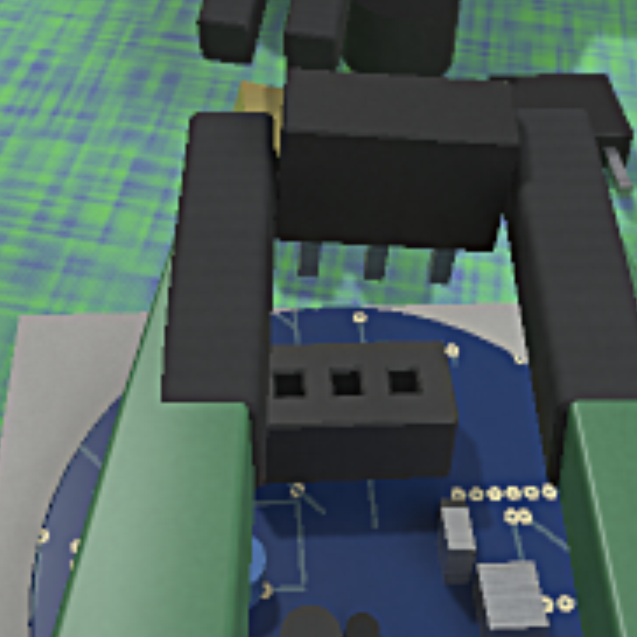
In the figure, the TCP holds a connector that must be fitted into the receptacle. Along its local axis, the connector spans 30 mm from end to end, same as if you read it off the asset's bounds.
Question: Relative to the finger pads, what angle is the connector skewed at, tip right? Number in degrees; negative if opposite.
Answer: -5
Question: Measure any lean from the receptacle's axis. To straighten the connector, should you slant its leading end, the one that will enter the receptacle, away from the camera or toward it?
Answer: toward
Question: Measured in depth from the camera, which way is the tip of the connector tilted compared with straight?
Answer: Away from the camera
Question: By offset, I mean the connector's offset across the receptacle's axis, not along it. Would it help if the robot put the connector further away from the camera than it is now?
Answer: Yes
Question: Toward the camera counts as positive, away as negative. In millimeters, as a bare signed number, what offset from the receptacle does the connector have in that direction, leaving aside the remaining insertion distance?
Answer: 7.7
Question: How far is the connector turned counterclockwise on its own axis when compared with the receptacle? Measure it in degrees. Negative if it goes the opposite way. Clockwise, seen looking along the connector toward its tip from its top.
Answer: -5
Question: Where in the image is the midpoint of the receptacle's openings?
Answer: [347, 381]
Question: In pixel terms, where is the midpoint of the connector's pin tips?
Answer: [373, 272]
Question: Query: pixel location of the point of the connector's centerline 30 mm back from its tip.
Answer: [400, 106]
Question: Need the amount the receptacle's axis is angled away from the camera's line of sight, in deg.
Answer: 38 degrees
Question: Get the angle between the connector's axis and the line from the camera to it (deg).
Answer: 35 degrees
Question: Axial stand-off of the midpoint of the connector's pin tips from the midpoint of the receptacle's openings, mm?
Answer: 30.0 mm
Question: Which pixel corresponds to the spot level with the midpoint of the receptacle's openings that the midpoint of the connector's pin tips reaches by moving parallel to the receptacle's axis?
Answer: [357, 431]
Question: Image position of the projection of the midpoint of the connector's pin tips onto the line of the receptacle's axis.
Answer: [361, 223]
